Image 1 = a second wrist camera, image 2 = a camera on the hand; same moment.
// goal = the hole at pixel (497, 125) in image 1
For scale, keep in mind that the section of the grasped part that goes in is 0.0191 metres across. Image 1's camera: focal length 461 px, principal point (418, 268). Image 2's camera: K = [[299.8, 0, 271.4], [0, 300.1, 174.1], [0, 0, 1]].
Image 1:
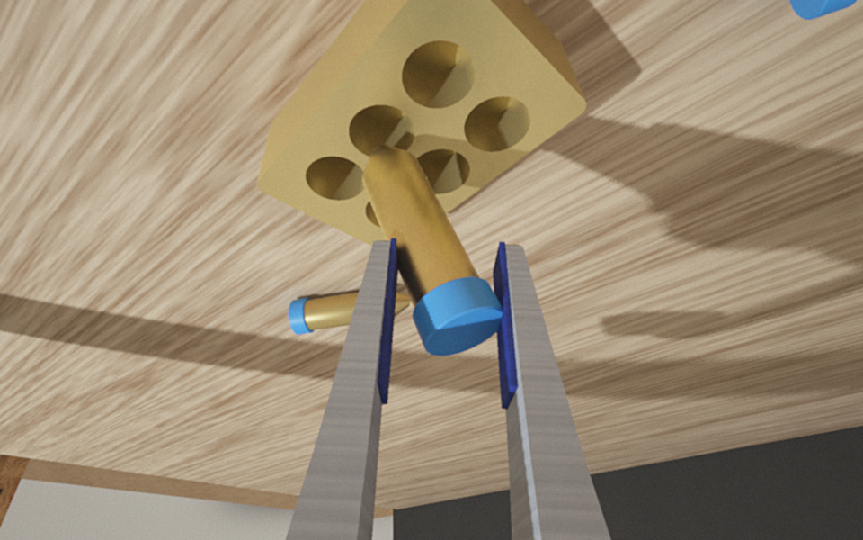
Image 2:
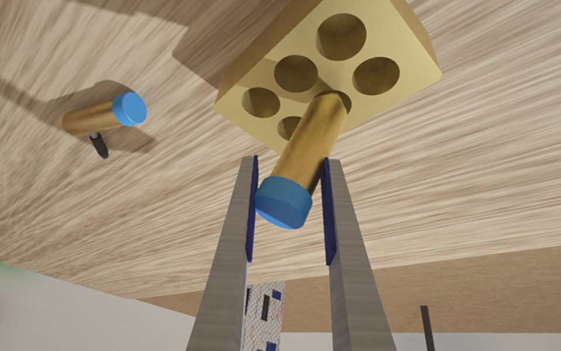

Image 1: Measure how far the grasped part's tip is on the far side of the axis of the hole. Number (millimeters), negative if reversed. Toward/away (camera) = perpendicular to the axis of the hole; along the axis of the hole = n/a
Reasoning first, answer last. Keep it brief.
Image 1: tip at (380, 151), hole at (497, 125)
Image 2: tip at (334, 97), hole at (260, 103)
Let g be the gap along the axis, d the offset away from image 1's camera, and s the offset to the right in image 1
s ≈ -38.9 mm
In image 1 it looks -2.0 mm out along the axis: 0.63 g + 0.76 d + 0.15 s = -2.0
In image 2 it looks -10.7 mm out along the axis: 0.67 g - 0.71 d + 0.22 s = -10.7
Solving: g = 1.1 mm, d = 4.1 mm
=> 4.1
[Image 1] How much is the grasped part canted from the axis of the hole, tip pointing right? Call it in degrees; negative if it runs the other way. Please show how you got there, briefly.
Tip at (380, 151)
50 mm back along its center line: (433, 265)
If it were straight, that would be at (378, 274)
The difference has a component of 54.9 px right
At about 3.64 px/mm, that's 54.9 / 3.64 = 15.1 mm
Its rear end leans asin(15.1 / 50) = 18° that way, so its tip points left
=> -18
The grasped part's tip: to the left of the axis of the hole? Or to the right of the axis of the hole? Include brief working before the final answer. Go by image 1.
Tip at (380, 151), hole at (497, 125)
Gap along the axis ≈ 1.1 mm
Pushed straight in, it lands at (380, 149)
Its miss has a component of 118.2 px left
Scale that way ≈ 3.04 px/mm
Offset = 118.2 / 3.04 = 38.9 mm
=> left
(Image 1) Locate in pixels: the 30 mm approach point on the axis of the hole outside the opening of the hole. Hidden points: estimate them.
(511, 192)
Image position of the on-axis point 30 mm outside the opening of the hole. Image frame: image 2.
(252, 145)
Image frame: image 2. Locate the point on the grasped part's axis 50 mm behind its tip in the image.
(298, 170)
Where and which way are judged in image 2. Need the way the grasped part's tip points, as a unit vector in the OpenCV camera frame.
[0.41, -0.74, 0.53]
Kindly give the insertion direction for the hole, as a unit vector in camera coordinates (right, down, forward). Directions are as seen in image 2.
[0.12, -0.81, 0.58]
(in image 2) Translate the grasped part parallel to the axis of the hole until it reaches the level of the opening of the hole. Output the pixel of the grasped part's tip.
(334, 96)
